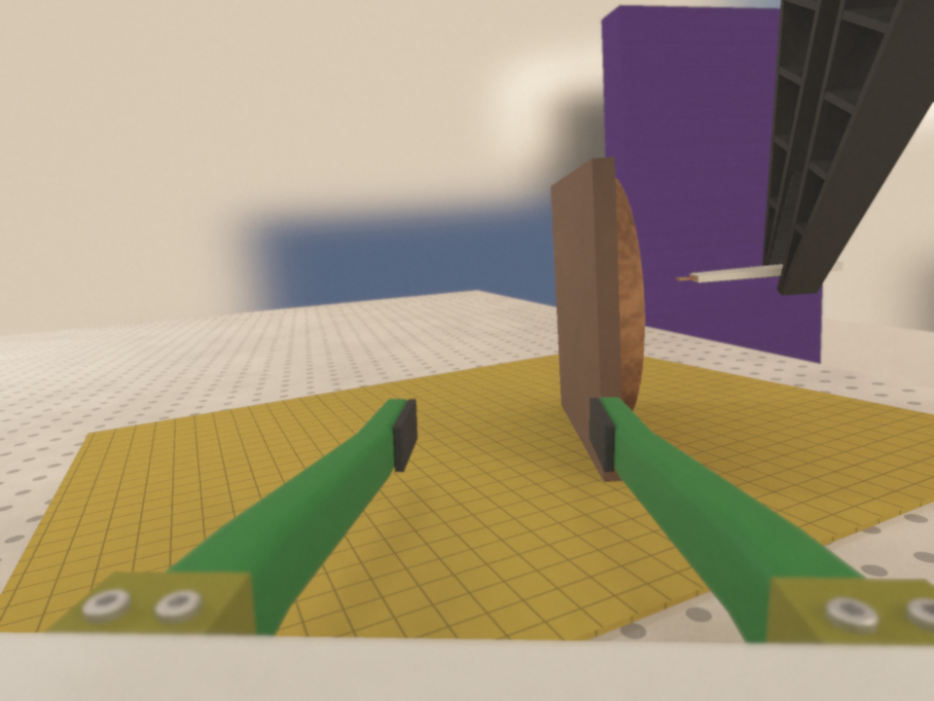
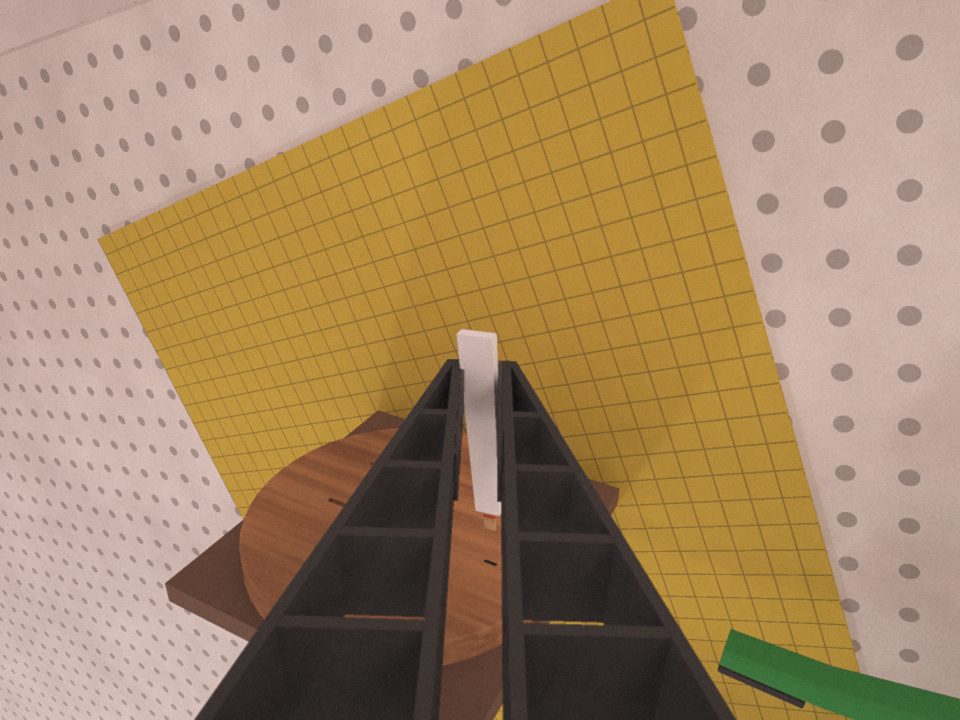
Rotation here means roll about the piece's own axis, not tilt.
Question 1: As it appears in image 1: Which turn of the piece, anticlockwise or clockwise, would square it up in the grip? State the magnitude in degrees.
clockwise, 23 deg
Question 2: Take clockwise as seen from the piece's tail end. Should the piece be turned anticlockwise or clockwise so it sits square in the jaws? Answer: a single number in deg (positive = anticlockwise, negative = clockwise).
23
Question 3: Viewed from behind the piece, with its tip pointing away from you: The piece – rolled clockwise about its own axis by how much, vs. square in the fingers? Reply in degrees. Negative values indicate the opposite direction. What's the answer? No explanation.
23
